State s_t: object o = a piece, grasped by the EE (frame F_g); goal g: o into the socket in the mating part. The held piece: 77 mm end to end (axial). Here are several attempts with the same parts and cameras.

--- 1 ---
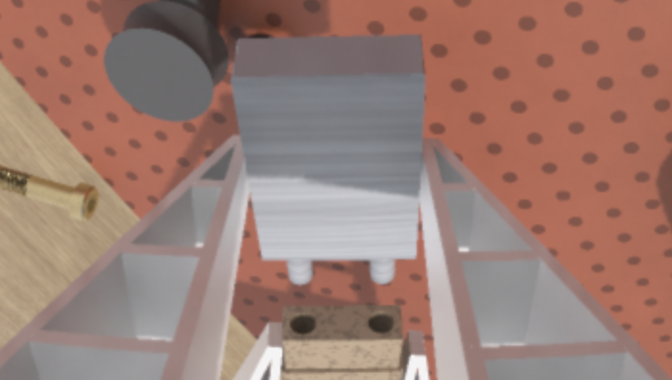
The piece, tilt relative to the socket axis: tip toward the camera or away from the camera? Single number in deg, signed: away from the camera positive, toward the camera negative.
-1

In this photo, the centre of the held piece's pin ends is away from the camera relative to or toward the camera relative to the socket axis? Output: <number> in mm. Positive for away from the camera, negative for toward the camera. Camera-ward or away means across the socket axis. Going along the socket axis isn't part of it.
6

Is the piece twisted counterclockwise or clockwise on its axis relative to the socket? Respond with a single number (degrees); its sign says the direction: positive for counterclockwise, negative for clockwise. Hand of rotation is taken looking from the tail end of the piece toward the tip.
-2

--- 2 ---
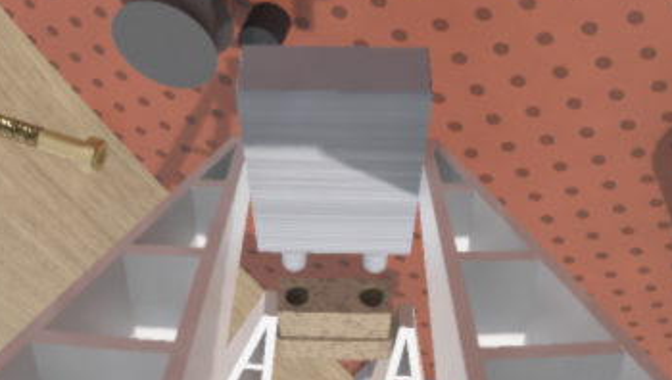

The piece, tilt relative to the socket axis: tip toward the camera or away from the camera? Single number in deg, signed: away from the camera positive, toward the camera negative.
0

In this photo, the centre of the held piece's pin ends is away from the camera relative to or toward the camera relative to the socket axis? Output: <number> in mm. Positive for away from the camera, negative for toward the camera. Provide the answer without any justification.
0

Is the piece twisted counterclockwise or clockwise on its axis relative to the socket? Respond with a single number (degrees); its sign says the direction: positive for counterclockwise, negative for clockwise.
0

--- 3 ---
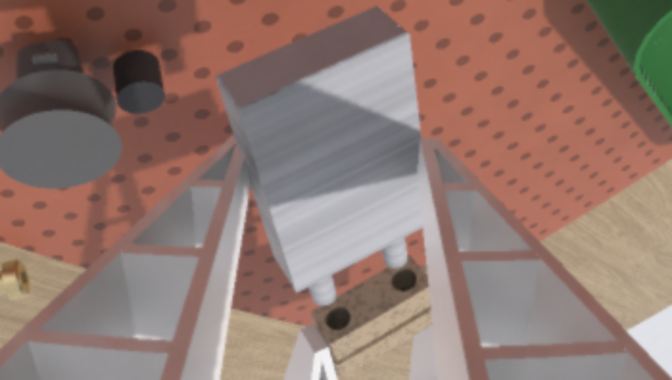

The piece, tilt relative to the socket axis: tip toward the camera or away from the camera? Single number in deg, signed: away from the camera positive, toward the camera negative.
-14

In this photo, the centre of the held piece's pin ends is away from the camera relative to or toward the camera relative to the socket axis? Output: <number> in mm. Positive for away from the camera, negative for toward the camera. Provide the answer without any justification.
1

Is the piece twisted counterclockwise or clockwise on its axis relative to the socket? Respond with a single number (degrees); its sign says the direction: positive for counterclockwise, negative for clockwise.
0

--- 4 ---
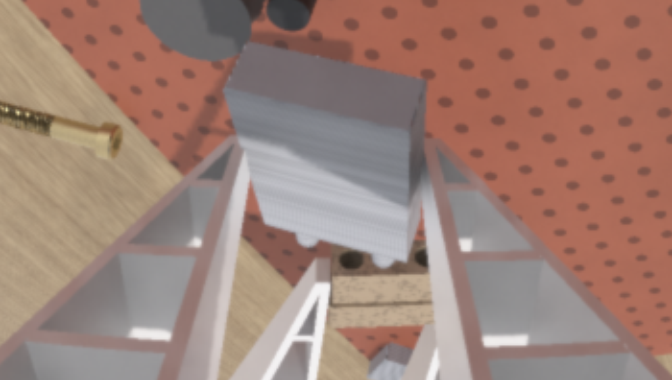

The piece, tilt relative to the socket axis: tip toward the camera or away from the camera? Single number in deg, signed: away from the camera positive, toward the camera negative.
7

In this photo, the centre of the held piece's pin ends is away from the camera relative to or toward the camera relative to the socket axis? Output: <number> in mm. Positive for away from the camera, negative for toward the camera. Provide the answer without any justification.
-3

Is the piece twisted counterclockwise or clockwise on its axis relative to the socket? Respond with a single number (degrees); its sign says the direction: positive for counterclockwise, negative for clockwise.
-20

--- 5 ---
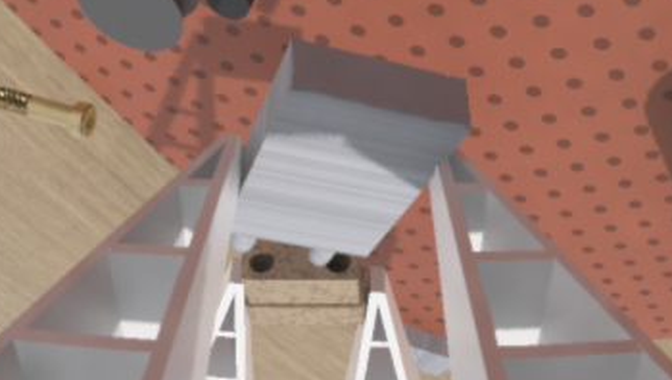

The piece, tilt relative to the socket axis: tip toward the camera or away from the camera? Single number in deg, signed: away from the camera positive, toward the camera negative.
5

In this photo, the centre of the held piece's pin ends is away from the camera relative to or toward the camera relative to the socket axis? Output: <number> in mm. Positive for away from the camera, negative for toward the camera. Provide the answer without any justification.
0

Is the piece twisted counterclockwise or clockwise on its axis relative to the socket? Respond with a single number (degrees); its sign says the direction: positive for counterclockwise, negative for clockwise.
0

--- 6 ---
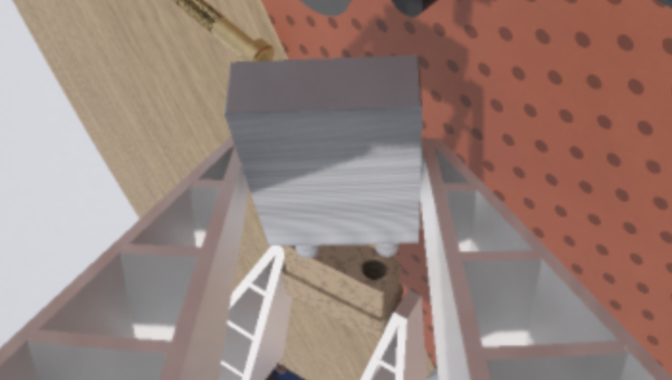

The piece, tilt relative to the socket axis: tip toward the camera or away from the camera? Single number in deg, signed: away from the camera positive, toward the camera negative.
5

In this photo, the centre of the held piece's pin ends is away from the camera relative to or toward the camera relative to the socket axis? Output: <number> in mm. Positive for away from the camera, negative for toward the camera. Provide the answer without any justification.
-3

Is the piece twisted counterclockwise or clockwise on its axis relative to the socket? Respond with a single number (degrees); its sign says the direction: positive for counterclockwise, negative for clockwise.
29
